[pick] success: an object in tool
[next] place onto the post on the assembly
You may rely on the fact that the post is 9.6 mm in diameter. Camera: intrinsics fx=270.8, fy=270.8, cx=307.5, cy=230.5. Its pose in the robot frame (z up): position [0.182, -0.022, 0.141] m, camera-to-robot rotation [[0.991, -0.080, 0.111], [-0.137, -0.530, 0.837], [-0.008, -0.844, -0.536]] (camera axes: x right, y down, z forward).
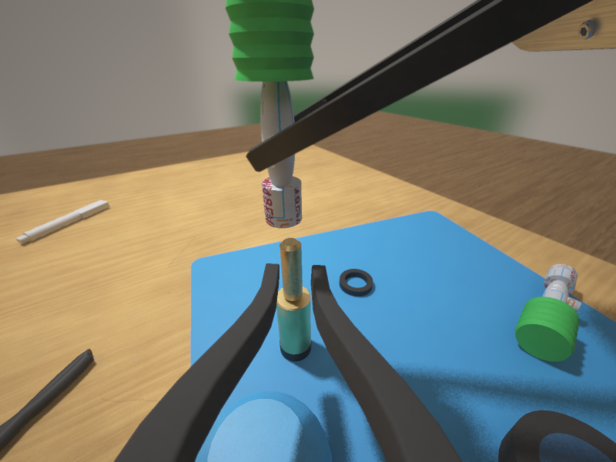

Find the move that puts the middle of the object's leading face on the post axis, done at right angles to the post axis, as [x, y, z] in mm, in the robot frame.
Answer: [2.1, -2.3, 0.0]
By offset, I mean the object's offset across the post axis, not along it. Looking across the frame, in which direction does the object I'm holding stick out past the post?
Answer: To the left.
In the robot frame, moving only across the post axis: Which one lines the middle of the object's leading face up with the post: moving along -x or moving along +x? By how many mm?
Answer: +x, 2 mm
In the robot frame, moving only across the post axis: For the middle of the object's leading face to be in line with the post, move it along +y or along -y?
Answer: -y
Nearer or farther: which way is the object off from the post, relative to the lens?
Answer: Farther
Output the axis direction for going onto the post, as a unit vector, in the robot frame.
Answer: [0.00, 0.00, -1.00]
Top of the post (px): [290, 241]
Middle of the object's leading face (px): [283, 219]
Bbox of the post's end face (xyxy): [283, 237, 297, 246]
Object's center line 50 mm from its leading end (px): [275, 82]
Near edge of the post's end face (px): [290, 246]
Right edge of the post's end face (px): [297, 241]
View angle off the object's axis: 60°
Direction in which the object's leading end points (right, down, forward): [0.01, 0.84, 0.54]
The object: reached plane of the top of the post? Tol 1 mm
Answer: No
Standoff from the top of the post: 10 mm
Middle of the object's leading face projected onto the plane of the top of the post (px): [285, 239]
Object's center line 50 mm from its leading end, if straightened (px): [275, 82]
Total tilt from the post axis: 0°
